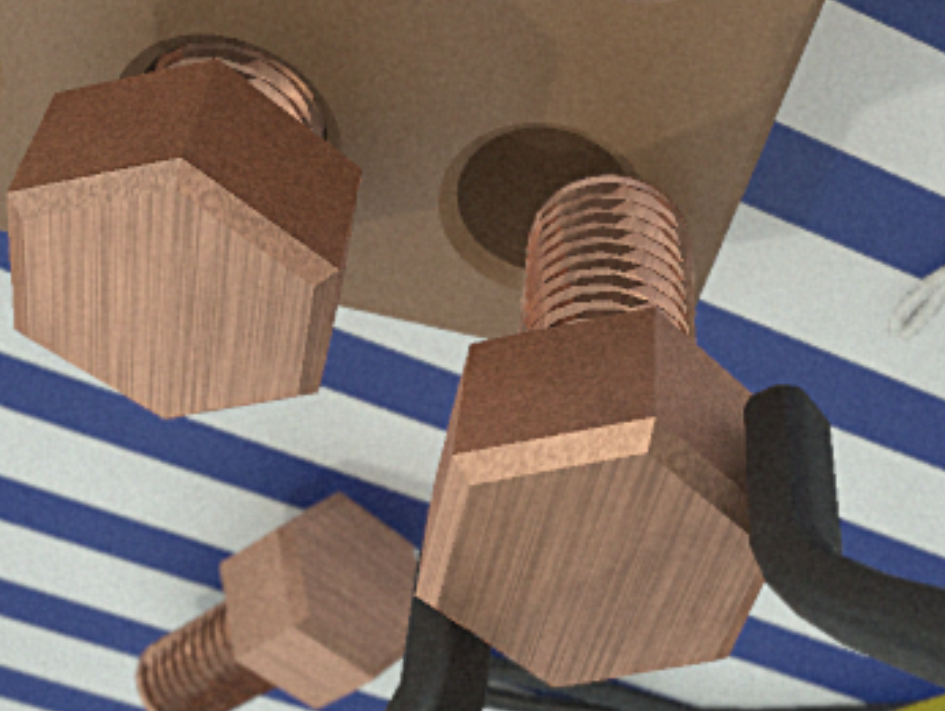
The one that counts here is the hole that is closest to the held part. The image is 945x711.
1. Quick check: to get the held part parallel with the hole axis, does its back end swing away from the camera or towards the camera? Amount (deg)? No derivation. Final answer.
away, 7 deg
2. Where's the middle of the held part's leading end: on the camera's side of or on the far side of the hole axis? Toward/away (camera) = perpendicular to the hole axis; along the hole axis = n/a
far side
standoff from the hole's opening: 1.3 mm
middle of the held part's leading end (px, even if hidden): (610, 242)
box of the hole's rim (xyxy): [455, 137, 633, 282]
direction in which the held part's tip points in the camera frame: [-0.01, -0.68, 0.73]
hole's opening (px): (544, 213)
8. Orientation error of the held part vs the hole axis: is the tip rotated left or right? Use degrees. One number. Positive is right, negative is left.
0
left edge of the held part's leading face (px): (535, 236)
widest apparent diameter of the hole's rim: 179 px
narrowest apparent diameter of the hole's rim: 143 px
